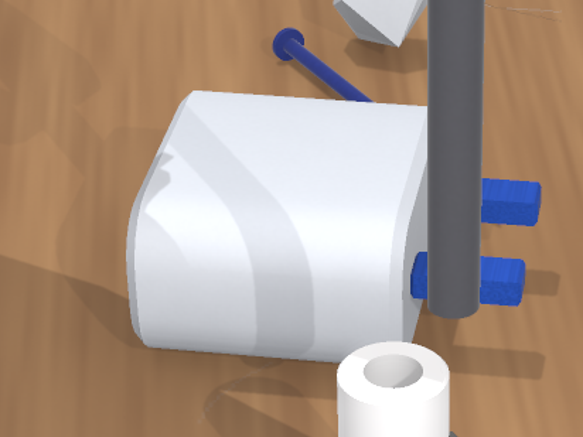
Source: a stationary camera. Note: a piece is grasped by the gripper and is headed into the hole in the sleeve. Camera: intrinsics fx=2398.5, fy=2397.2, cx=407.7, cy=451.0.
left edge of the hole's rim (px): [363, 371]
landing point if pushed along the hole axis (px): [452, 372]
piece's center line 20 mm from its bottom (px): [454, 157]
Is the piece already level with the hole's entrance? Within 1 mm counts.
no
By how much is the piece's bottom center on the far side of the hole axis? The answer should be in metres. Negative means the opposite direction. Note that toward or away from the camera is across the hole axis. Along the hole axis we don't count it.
0.000
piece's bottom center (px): [453, 304]
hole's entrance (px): [393, 371]
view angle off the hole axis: 55 degrees
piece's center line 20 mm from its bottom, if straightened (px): [454, 157]
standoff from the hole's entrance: 0.010 m
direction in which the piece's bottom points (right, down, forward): [0.00, 0.80, 0.60]
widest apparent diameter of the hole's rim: 60 px
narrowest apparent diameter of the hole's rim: 34 px
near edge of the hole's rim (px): [392, 388]
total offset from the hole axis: 0.007 m
